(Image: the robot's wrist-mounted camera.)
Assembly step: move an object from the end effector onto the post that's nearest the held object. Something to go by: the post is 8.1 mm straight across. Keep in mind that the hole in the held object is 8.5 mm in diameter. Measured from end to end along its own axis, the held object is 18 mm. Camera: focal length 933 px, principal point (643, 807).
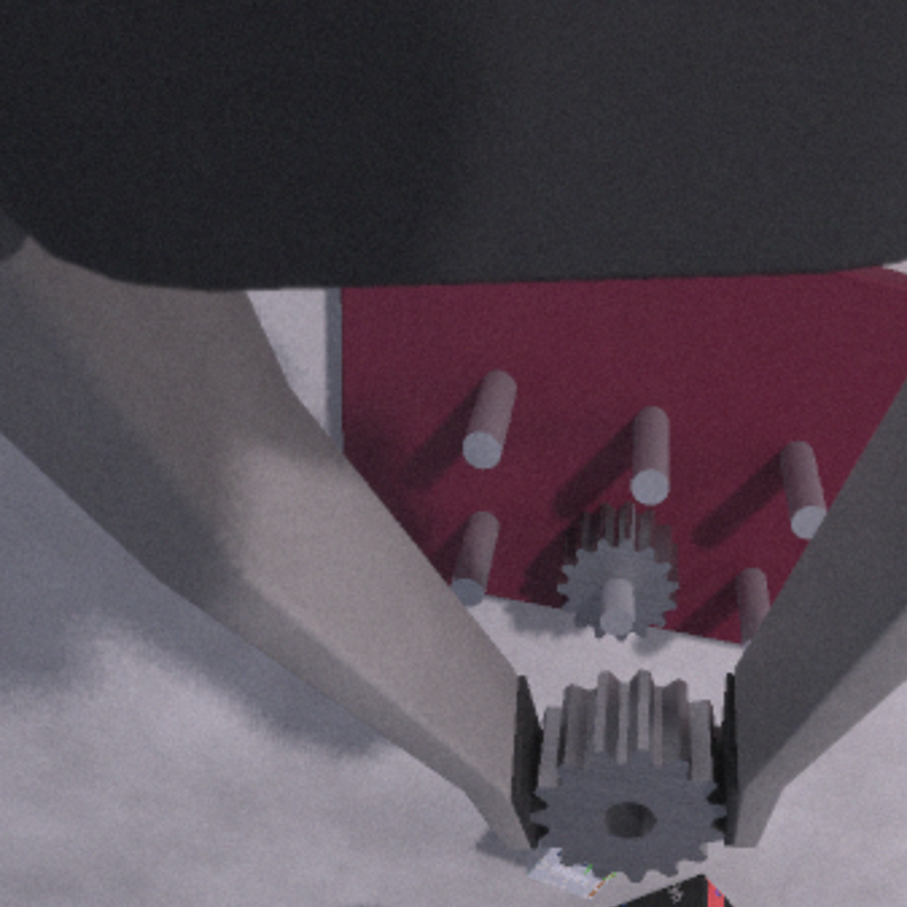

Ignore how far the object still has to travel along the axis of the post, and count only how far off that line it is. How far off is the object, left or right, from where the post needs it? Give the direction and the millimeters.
2.3 mm left

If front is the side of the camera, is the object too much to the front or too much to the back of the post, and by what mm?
Too much to the back, 5.7 mm.

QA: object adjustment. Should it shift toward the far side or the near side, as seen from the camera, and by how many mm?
Near side, 5.7 mm
